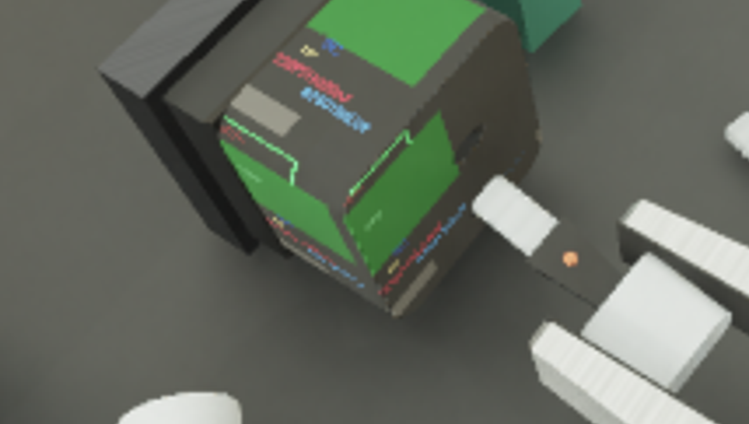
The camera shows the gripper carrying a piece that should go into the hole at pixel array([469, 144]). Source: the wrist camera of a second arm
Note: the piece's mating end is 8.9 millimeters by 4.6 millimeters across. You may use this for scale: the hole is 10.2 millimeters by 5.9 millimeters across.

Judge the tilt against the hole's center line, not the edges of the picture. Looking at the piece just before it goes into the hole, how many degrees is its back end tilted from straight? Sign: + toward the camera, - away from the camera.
+3°

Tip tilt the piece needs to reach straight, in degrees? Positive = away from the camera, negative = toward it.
-3°

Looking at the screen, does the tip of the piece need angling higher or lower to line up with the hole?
Lower

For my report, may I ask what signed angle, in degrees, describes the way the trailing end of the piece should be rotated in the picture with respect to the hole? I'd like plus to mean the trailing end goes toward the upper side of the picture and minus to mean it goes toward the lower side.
+7°

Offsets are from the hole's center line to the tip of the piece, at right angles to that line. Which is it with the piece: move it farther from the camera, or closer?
Move it farther from the camera, 6 mm.

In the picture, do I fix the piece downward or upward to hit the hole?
Fix it upward in the picture.

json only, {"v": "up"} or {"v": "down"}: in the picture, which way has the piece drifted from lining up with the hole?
{"v": "down"}

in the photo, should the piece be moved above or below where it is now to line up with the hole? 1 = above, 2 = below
1
